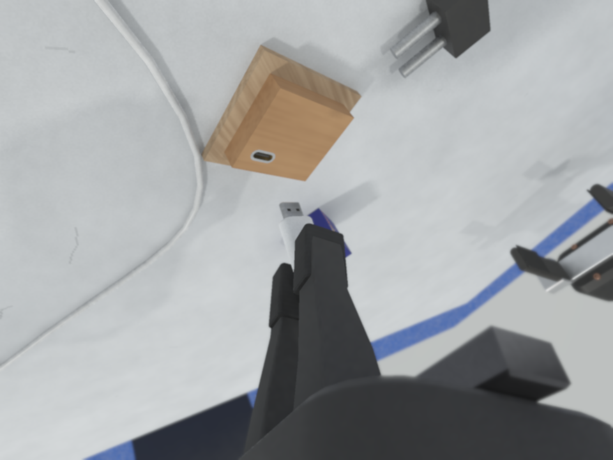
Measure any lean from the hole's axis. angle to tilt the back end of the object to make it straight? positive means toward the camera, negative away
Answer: +8°
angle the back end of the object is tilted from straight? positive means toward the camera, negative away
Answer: -8°
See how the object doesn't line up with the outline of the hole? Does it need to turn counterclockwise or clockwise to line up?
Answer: clockwise
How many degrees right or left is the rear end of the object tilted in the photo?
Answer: 9° left.
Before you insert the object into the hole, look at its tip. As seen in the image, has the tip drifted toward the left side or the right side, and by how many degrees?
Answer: The right side, 9 degrees
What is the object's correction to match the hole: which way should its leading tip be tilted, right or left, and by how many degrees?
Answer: Left, 9 degrees
